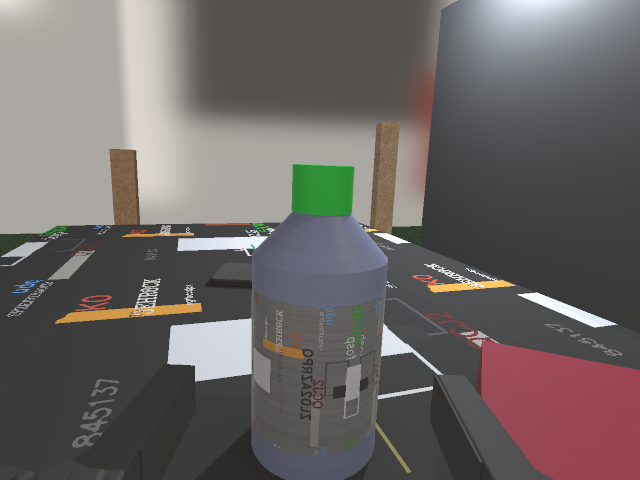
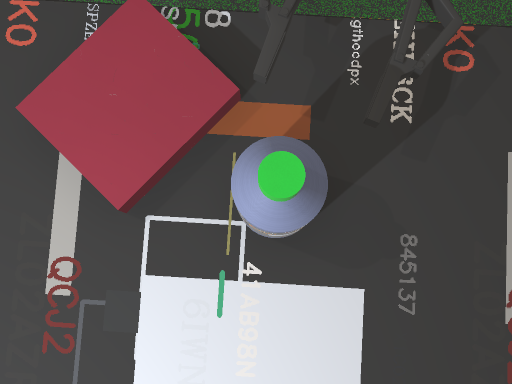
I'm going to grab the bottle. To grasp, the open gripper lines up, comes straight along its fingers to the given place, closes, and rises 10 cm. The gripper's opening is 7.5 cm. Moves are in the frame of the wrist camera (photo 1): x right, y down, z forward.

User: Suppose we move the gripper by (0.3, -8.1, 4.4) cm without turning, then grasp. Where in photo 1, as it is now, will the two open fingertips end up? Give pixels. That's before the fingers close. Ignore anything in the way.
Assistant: (236, 161) and (410, 167)

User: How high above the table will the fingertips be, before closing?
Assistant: 13.9 cm

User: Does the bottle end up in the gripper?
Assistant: No.

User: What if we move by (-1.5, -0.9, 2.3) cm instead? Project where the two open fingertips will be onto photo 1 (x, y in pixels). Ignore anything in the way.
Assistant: (175, 341) and (375, 348)

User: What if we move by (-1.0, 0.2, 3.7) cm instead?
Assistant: (199, 358) and (381, 365)

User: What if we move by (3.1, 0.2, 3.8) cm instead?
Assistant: (300, 357) and (481, 364)

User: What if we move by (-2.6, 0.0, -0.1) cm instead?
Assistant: (113, 389) and (350, 398)

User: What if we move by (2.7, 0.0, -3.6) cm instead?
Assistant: (263, 449) and (596, 462)

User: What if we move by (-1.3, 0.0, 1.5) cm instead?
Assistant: (171, 372) and (382, 380)

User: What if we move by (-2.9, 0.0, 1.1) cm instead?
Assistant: (122, 376) and (339, 384)

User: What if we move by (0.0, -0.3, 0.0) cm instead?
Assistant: (195, 378) and (431, 387)
